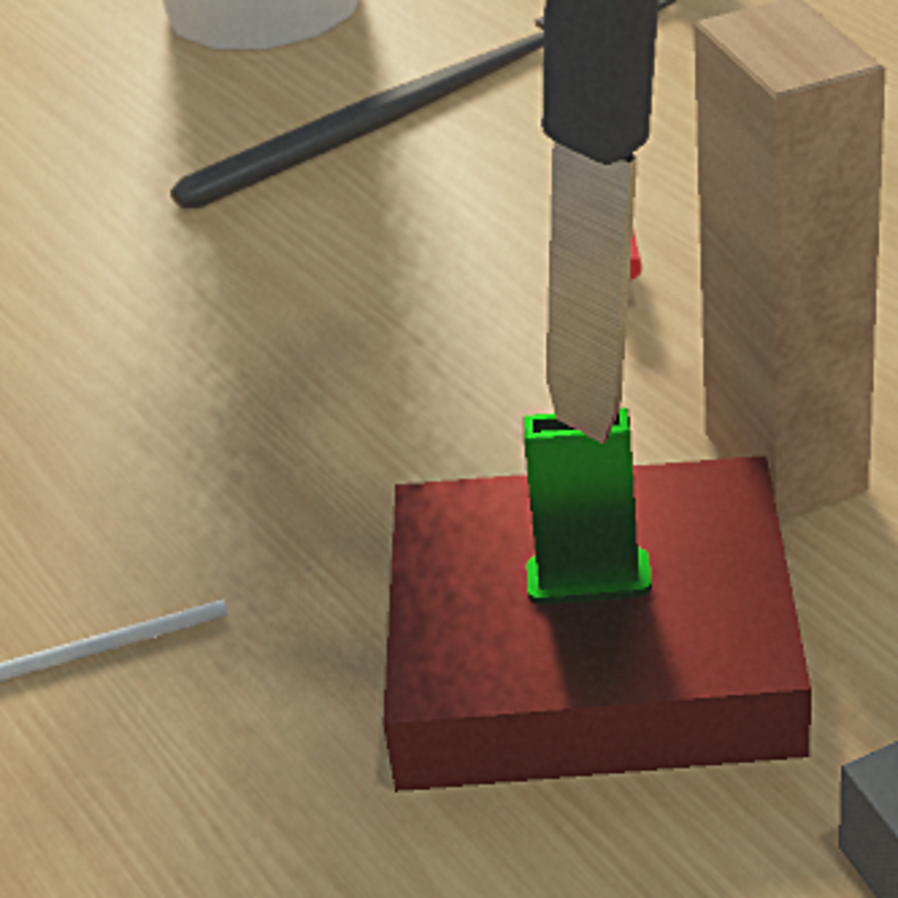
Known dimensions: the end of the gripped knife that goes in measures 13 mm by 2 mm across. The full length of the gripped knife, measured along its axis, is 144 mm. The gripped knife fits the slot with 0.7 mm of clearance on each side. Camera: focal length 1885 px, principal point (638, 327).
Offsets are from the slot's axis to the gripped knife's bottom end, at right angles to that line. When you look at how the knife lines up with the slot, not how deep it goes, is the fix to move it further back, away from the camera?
Yes
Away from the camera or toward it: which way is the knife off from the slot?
toward
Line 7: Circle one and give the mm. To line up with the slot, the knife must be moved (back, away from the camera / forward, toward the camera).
Back, away from the camera, 14 mm
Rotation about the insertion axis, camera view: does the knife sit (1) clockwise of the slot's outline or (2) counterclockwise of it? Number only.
1
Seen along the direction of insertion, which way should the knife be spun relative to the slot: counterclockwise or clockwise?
It should be spun counterclockwise.
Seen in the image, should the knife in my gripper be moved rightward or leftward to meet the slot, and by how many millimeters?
Leftward, 1 mm
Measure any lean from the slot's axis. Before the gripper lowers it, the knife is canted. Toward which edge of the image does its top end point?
Right
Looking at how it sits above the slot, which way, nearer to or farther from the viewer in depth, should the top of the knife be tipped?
Away from the viewer
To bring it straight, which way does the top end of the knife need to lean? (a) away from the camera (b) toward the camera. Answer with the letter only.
a
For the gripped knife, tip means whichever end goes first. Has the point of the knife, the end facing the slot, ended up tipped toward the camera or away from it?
Away from it
